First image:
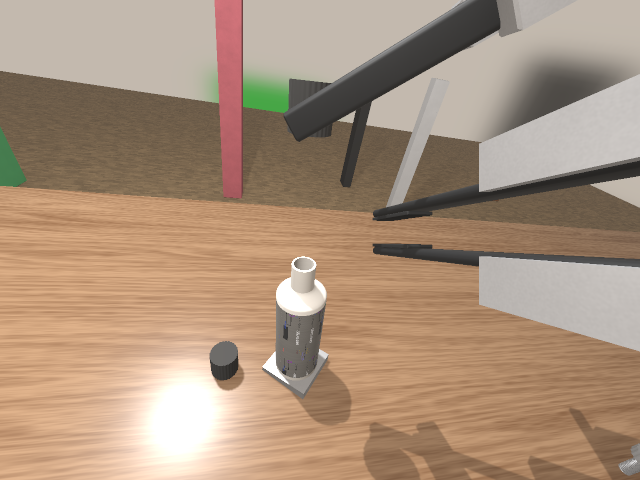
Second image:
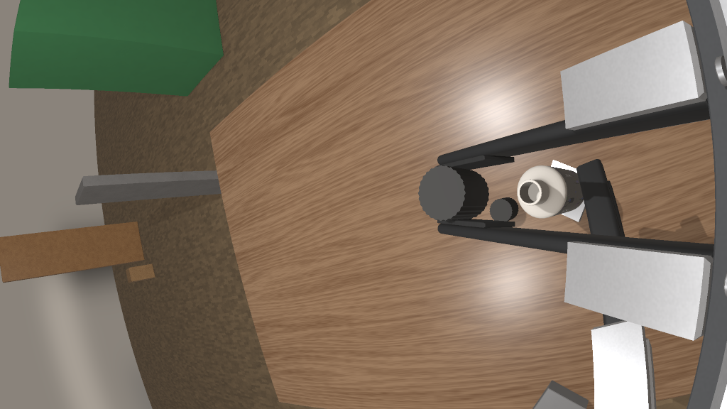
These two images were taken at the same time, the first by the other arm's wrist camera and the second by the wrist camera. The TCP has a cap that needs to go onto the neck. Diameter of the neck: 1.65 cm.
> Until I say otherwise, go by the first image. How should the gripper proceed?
Swing the cap's tail end 3° nearer to the camera, pivoting on its leading end. Move the cap 2.3 mm to the right and 1.0 mm nearer to the camera. Then push it straight on.
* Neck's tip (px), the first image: (304, 263)
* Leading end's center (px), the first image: (309, 133)
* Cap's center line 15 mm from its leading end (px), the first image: (311, 99)
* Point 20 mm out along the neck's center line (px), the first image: (305, 238)
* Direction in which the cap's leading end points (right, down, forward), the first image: [-0.10, 0.86, 0.51]
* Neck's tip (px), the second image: (529, 192)
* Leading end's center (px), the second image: (467, 194)
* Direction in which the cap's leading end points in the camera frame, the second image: [0.68, 0.00, 0.73]
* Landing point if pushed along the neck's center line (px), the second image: (525, 191)
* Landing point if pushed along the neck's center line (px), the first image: (300, 262)
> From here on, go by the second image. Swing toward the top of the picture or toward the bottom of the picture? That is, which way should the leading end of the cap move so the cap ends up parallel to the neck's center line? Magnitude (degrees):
3° up
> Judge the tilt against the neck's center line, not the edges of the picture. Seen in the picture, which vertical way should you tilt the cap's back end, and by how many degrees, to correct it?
Down, 3°
